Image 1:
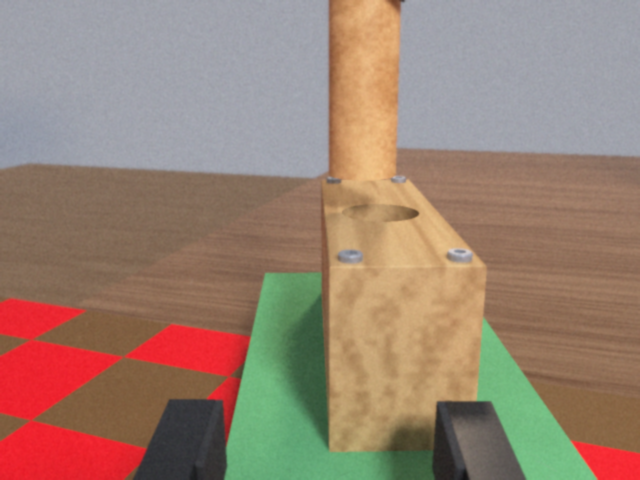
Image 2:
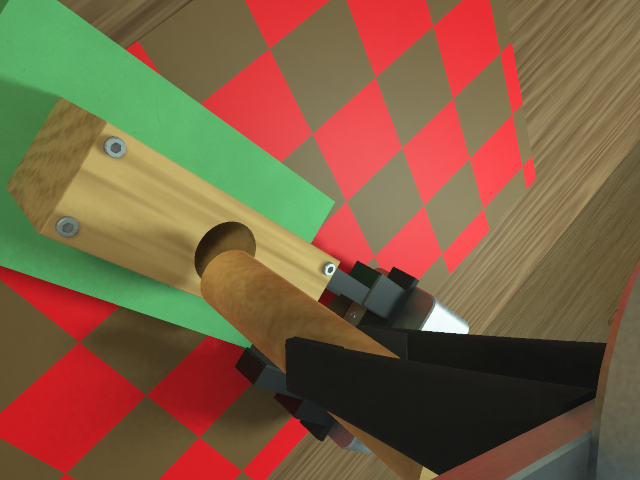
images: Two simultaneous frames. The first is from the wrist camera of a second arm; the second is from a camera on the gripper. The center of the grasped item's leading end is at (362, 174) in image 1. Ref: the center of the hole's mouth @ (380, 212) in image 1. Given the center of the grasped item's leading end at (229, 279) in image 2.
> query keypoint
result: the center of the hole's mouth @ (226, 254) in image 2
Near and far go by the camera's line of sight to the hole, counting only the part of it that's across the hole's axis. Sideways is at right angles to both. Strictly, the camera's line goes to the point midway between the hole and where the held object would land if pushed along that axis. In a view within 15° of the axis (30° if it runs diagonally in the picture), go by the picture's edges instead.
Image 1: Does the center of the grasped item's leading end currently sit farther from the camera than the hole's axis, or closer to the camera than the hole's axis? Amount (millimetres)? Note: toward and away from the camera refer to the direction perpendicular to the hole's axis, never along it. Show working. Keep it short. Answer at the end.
Image 1: tip at (362, 174), hole at (380, 212)
Image 2: tip at (229, 279), hole at (226, 254)
Let g be the gap along the axis, d the offset away from image 1's camera, and s the offset to the right in image 1
s ≈ -6.5 mm
In image 1 it looks 12.8 mm out along the axis: 0.97 g + 0.23 d = 12.8
In image 2 it looks 6.1 mm out along the axis: 0.6 g - 0.8 d - 0.03 s = 6.1
Solving: g = 12.7 mm, d = 2.1 mm
Answer: farther, 2.1 mm
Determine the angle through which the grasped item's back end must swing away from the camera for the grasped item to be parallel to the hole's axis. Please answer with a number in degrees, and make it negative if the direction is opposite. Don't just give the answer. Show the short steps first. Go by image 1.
If it were straight, the grasped item would be seen about 80° from end-on
It's seen about 80° from end-on
Its back end leans 80 - 80 = 0°
Answer: 0
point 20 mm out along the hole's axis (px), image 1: (381, 153)
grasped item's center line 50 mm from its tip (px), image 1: (364, 16)
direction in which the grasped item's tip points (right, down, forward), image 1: [0.01, 0.96, 0.28]
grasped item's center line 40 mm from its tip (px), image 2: (294, 330)
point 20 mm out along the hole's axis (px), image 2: (254, 274)
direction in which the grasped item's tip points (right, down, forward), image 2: [-0.62, -0.34, 0.71]
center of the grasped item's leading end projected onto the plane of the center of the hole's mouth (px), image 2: (212, 266)
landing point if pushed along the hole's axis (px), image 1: (361, 210)
